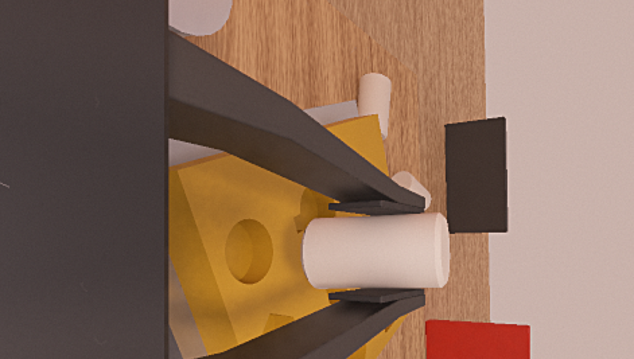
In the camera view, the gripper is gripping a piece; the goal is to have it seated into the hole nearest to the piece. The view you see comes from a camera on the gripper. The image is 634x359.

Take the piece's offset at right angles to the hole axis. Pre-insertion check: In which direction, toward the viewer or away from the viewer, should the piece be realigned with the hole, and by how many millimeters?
Away from the viewer, 4.2 mm

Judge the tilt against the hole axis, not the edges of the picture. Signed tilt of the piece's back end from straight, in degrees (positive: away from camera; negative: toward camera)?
+11°

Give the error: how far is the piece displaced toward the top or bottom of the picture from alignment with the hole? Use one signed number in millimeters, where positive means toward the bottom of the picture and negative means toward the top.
+1.2 mm
